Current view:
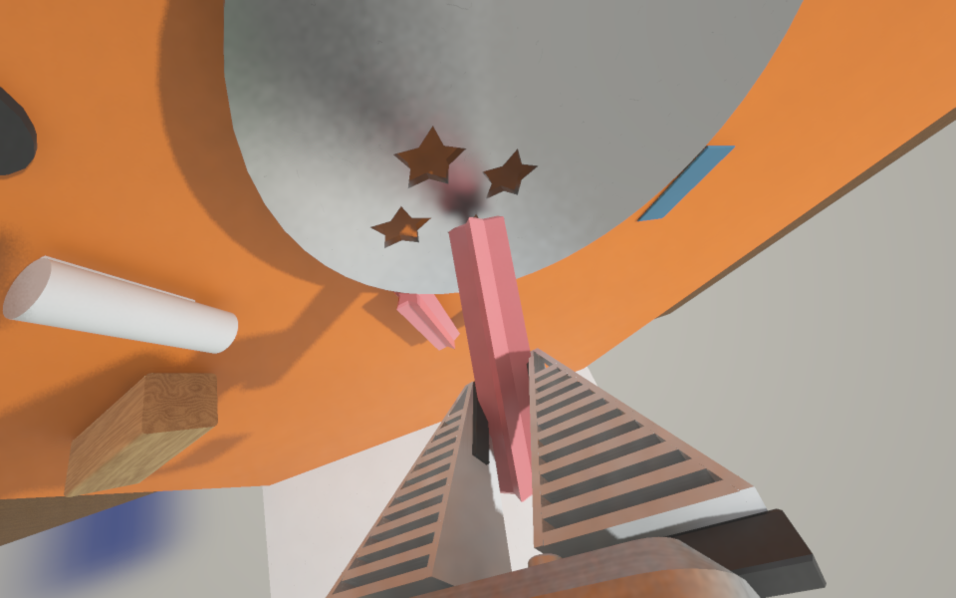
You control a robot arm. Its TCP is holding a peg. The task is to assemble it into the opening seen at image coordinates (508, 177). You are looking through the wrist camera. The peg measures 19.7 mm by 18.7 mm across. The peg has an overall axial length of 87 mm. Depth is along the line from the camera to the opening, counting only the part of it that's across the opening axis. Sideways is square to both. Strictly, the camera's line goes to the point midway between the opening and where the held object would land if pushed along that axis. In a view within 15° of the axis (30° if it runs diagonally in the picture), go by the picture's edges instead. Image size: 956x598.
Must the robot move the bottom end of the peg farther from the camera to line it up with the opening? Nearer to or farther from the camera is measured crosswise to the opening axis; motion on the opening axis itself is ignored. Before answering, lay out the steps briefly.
Tip at [477, 224], opening at [508, 177]
Gap along the axis ≈ 4.4 mm
Pushed straight in, it lands at [473, 214]
Its miss has a component of 15.1 px farther from the camera
Scale that way ≈ 1.93 px/mm
Offset = 15.1 / 1.93 = 7.8 mm
Final answer: no
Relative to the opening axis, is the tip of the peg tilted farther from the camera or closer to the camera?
closer
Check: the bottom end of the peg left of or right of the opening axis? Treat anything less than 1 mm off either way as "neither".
left
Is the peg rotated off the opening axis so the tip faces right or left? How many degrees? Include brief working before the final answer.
Tip at [477, 224]
50 mm back along its center line: [504, 369]
If it were straight, that would be at [539, 356]
The difference has a component of 42.7 px left
At about 3.24 px/mm, that's 42.7 / 3.24 = 13.2 mm
Its rear end leans asin(13.2 / 50) = 15° that way, so its tip points right
Final answer: 15° right
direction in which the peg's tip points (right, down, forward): [-0.18, -0.98, 0.11]
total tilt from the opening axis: 21°
